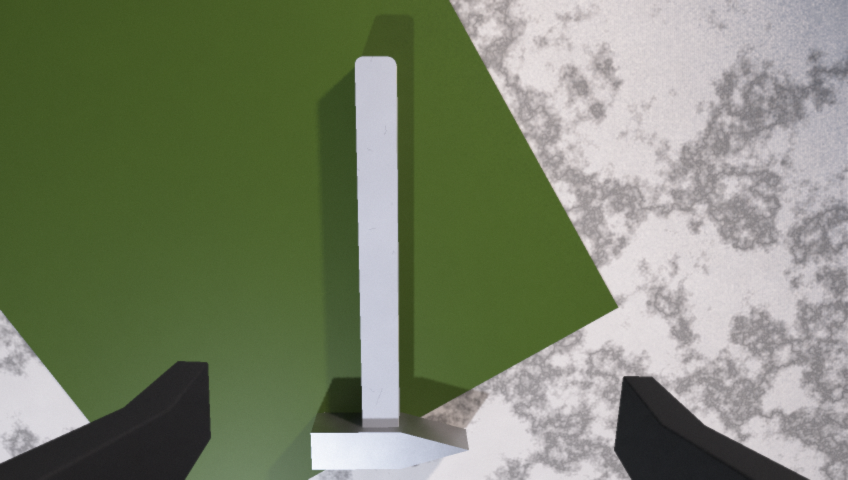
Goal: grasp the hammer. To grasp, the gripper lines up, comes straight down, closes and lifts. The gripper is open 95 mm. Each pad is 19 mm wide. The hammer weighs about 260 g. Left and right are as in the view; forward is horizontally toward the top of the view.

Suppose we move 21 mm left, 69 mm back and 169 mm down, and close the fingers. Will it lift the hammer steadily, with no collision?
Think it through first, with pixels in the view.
Open fingertips: [285, 369] and [463, 375]
Their height above the table: 7 mm
Way in: clear.
The fingers overlap it by 9 mm from their tips.
Width at the pads: 19 mm
Once gripped, the pads press on it head-on.
Weight: about 260 g
Center of mass: [376, 416], 24 mm horizontally from the middle of where it's gripped
The pads can hold that.
Answer: Yes
